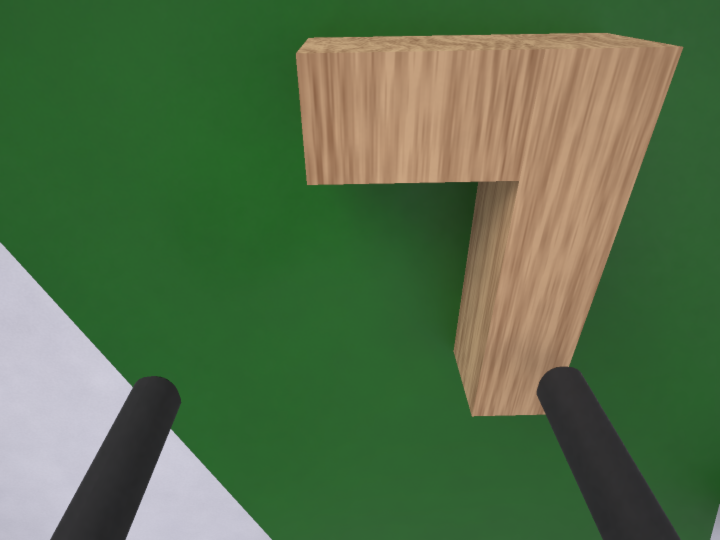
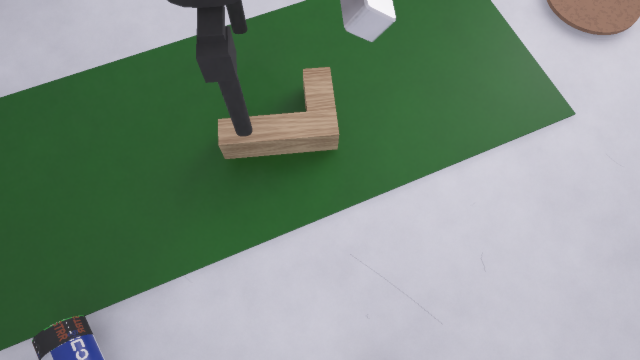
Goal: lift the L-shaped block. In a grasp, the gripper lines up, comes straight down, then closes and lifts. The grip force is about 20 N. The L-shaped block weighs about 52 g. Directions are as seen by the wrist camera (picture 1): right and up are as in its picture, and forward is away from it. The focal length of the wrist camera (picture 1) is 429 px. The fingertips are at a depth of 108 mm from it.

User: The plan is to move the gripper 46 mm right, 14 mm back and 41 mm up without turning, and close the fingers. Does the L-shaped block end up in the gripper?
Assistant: Yes.
